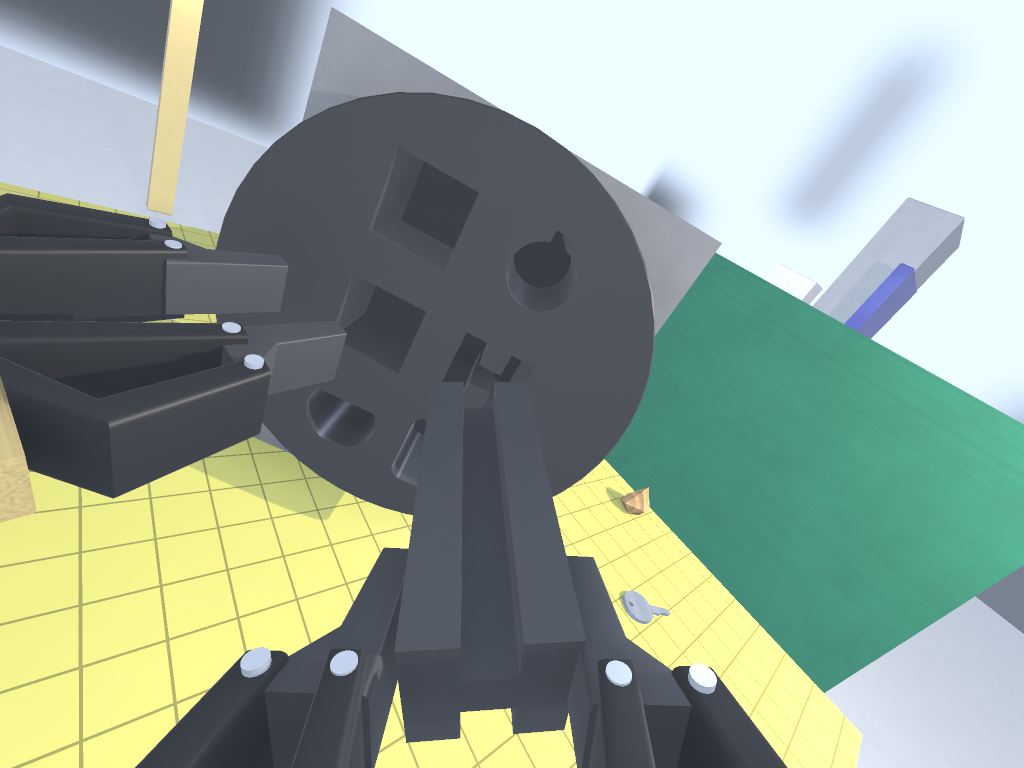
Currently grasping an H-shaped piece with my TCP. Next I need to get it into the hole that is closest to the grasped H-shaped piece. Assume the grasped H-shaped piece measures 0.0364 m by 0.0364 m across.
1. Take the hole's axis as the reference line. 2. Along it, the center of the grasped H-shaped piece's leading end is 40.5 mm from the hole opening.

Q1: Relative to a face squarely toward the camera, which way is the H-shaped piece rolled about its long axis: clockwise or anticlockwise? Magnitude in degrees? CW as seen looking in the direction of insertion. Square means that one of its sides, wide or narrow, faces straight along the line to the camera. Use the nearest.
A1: 3° clockwise
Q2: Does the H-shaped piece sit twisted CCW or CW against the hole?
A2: It sits twisted 24° CCW.
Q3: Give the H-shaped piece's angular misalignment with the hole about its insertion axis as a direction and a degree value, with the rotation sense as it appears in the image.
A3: anticlockwise 24 deg
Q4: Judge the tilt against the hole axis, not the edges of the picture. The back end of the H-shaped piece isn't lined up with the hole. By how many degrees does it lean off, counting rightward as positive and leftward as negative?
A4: +10°
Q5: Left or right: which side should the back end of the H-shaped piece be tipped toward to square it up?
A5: Left
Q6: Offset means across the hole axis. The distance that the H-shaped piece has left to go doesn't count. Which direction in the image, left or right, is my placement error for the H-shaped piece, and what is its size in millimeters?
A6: Right, 2.5 mm
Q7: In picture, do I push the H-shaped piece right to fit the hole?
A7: No
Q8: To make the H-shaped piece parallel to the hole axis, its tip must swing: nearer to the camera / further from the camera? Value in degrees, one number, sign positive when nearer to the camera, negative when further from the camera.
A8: -1
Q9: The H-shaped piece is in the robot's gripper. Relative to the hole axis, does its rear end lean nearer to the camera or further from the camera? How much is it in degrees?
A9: 1° further
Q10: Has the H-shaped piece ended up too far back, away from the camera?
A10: No
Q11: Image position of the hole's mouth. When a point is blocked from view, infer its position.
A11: (484, 380)
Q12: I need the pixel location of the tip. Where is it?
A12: (478, 420)
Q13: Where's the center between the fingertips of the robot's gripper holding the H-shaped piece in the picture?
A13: (487, 586)
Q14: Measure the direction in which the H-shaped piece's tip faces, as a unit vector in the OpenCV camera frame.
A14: [-0.09, -0.50, 0.86]
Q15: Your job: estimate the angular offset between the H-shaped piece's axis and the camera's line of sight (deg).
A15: 35
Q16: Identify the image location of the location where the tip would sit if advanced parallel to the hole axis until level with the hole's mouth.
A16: (489, 378)
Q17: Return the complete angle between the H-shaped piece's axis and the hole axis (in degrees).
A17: 10
